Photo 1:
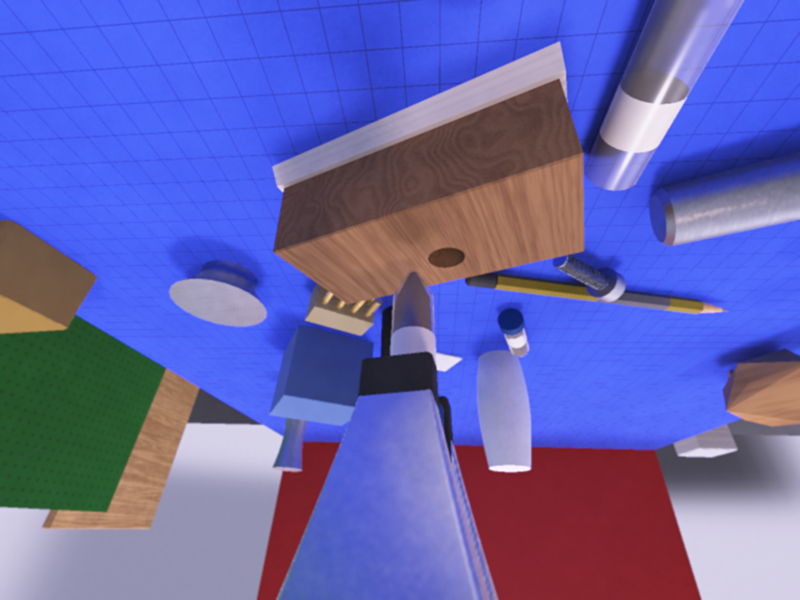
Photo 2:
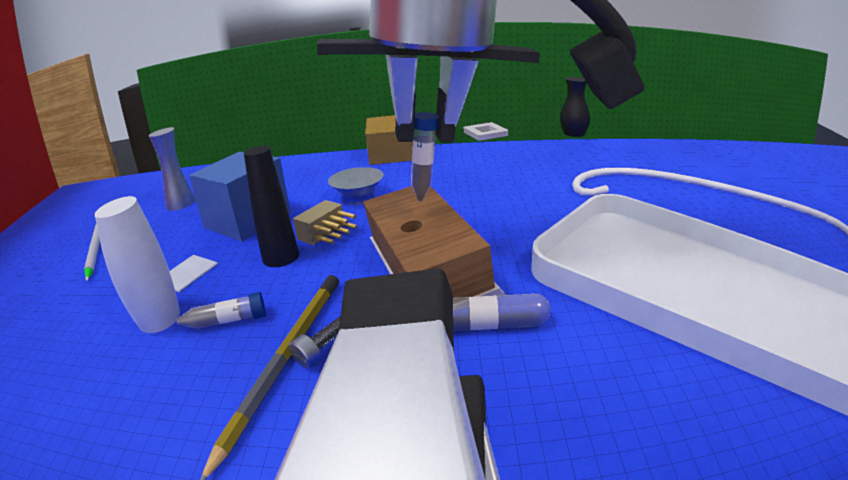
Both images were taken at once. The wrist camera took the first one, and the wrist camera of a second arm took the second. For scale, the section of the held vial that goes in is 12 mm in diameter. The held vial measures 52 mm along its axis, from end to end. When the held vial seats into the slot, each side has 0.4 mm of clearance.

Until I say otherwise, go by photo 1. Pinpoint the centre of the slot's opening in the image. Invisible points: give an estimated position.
(446, 258)
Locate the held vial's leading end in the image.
(413, 272)
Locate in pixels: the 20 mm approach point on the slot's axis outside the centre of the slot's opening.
(450, 310)
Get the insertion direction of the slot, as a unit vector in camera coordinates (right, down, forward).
[-0.01, -0.90, 0.43]
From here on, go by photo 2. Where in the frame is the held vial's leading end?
(420, 201)
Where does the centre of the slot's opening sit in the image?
(411, 226)
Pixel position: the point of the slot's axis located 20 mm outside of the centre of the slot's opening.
(404, 195)
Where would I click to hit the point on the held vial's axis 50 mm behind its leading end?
(425, 119)
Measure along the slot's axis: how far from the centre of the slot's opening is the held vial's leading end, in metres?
0.0091 m
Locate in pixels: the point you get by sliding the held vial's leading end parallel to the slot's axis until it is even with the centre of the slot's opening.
(422, 214)
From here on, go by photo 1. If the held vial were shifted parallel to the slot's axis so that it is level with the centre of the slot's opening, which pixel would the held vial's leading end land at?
(412, 248)
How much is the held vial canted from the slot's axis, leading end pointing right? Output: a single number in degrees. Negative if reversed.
+1
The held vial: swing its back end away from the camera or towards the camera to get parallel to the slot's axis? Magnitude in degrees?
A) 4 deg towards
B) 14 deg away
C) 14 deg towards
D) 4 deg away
B
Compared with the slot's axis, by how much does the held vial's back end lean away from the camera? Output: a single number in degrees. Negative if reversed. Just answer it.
-14
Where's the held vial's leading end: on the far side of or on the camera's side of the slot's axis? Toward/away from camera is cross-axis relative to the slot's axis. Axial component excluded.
camera's side
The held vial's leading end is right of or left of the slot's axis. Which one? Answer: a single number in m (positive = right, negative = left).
-0.0112
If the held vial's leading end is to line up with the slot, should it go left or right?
right
